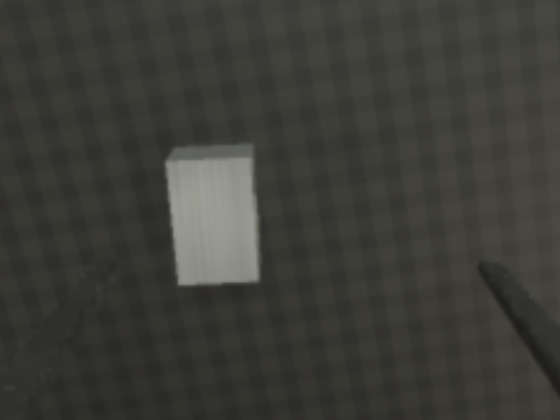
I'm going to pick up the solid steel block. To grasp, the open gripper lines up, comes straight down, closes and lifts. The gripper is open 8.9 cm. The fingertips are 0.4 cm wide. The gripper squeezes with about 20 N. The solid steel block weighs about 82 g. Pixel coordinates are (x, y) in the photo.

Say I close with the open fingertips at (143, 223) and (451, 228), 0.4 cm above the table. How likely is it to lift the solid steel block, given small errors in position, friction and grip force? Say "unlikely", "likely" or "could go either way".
likely
